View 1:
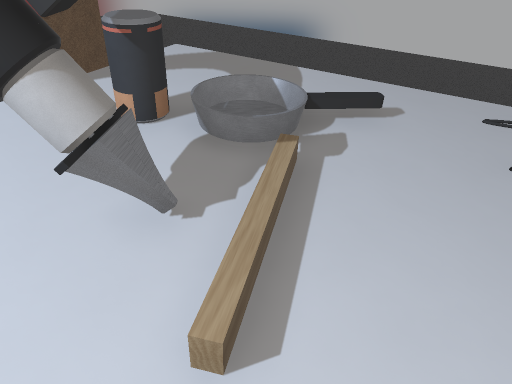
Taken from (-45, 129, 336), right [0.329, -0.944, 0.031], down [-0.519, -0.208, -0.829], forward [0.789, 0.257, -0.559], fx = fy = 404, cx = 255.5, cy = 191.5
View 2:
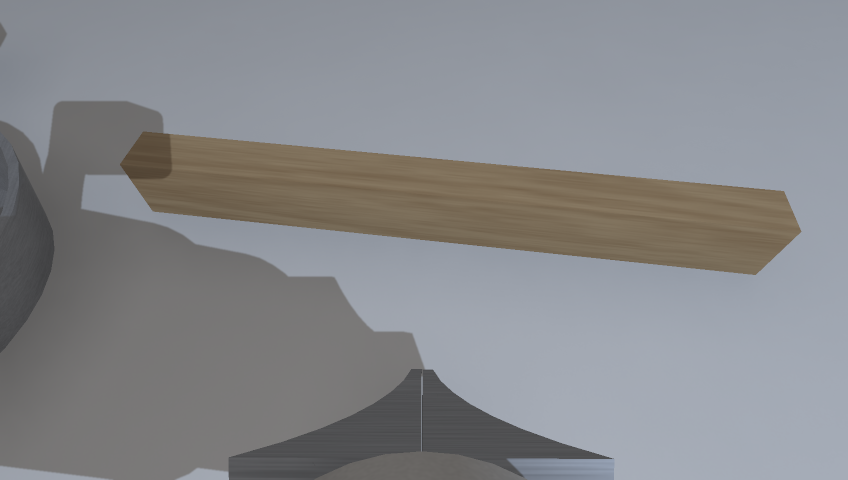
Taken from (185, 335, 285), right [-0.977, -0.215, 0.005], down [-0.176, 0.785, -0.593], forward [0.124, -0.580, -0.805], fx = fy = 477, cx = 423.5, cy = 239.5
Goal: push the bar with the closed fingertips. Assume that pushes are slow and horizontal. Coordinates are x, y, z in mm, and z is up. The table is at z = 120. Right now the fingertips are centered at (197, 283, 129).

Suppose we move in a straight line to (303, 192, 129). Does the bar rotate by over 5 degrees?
Yes

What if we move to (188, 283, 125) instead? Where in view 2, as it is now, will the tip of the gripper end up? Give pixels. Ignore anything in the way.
(447, 402)
